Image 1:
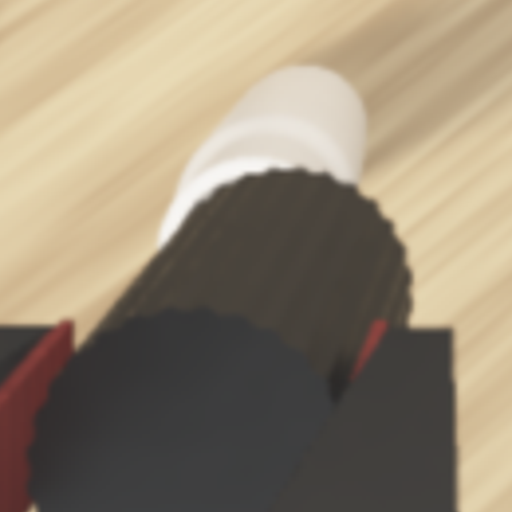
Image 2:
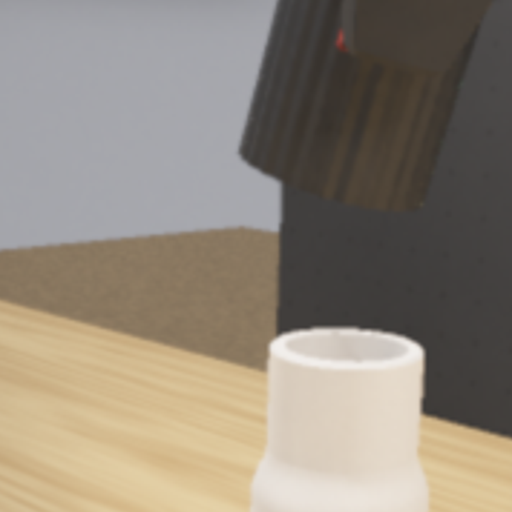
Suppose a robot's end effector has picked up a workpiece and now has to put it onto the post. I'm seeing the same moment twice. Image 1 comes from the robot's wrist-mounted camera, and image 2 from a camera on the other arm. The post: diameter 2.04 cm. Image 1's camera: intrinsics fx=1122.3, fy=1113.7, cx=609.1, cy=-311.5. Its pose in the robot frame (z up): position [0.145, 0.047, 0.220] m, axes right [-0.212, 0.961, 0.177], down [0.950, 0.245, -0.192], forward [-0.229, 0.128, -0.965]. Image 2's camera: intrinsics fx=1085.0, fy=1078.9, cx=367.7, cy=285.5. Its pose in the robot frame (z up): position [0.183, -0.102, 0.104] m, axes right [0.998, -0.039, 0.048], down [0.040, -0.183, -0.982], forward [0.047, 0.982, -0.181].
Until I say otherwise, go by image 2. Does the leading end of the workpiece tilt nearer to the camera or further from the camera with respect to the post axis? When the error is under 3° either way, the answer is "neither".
further
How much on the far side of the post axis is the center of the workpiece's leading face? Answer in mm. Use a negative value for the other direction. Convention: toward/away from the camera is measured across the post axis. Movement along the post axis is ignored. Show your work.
Image 2: leading end at (331,176), post at (346,346)
Image 1: leading end at (288,291), post at (246,247)
Let g be the gap along the axis, d the offset away from image 2's camera, and s the offset to the right in image 2
s ≈ -3.1 mm
In image 2 it looks 22.9 mm out along the axis: 0.97 g + 0.24 d = 22.9
In image 1 it looks 5.7 mm across the axis (right is positive): 0.99 d + 0.17 s = 5.7
Solving: g = 22.1 mm, d = 6.3 mm
Answer: 6.3
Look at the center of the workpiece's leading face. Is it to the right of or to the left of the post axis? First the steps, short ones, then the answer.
Leading end at (331,176), post at (346,346)
Gap along the axis ≈ 22.1 mm
Pushed straight on, it lands at (324,334)
Its miss has a component of 22.6 px to the left
Scale that way ≈ 7.36 px/mm
Offset = 22.6 / 7.36 = 3.1 mm
Answer: left
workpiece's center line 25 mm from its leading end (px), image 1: (195,458)
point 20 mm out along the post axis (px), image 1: (219,304)
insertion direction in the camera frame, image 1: [-0.18, 0.19, 0.97]
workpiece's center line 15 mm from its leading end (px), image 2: (362,69)
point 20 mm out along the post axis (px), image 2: (353,197)
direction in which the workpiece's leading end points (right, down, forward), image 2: [-0.28, 0.91, 0.30]
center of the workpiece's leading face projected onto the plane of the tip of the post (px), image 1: (306,231)
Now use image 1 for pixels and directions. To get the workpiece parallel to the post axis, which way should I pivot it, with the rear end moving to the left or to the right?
right
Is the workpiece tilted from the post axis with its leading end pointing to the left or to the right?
right
